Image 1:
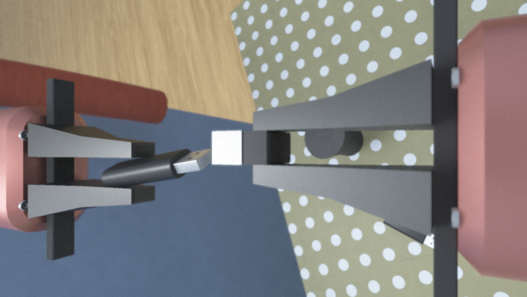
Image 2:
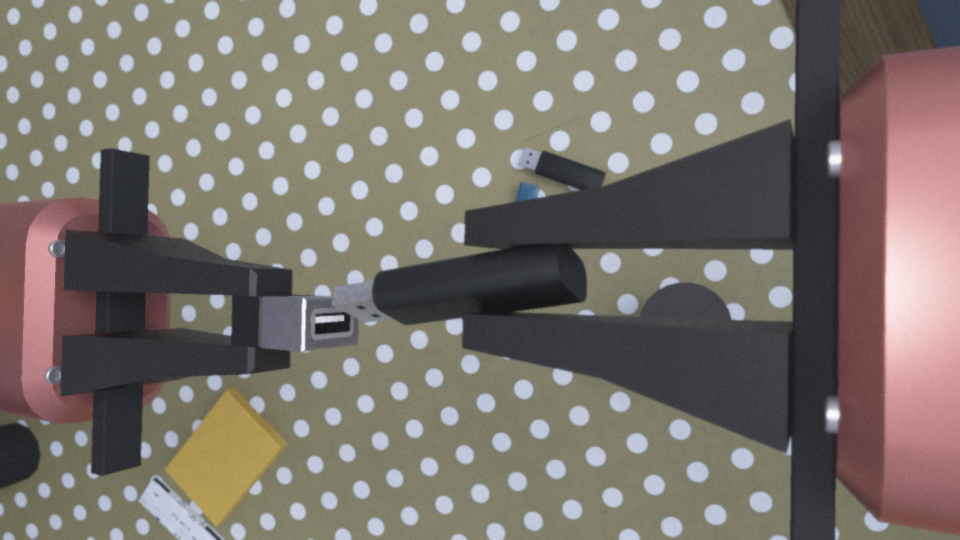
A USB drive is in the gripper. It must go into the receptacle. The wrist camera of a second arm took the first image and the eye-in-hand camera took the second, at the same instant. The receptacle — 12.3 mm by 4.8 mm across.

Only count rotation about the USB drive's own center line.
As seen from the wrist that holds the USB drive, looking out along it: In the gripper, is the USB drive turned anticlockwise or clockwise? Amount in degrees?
22 degrees clockwise
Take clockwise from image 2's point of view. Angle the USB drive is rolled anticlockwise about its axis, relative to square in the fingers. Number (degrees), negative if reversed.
-22
